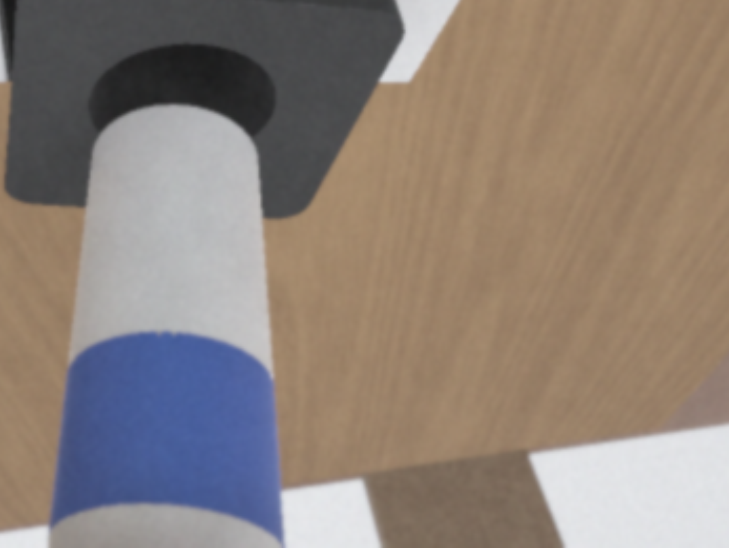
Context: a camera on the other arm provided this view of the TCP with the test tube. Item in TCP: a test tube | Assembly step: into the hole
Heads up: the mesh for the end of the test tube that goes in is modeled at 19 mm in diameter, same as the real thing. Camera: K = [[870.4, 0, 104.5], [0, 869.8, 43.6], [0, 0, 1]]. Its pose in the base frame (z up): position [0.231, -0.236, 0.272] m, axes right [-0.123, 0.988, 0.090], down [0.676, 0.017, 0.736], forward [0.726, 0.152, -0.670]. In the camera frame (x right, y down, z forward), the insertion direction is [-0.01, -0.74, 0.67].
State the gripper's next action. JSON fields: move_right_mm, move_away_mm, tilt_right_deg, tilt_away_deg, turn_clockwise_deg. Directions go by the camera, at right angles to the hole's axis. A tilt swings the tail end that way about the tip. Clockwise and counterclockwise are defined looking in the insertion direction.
{"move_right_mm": 1.3, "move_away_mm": -3.1, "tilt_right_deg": 4, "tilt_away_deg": 7, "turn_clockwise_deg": 0}
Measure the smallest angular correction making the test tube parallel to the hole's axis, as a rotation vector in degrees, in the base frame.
[-6, 6, 1]
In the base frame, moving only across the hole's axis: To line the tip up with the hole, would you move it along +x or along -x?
-x
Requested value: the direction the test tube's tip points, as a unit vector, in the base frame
[0.08, 0.18, -0.98]
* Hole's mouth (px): (182, 106)
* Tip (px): (174, 156)
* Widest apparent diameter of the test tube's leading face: 147 px
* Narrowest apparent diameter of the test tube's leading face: 97 px
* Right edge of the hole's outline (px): (276, 99)
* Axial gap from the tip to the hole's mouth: 4.8 mm
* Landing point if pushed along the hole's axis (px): (172, 123)
